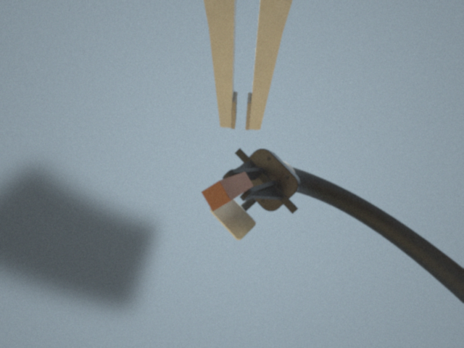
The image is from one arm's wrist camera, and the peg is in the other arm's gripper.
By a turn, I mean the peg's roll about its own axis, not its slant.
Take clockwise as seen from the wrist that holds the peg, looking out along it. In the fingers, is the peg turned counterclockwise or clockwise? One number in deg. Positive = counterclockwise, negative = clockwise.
14
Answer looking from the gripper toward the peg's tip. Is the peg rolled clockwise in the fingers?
No
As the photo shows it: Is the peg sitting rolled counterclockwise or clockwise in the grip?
Clockwise
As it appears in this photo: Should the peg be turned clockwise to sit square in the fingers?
No
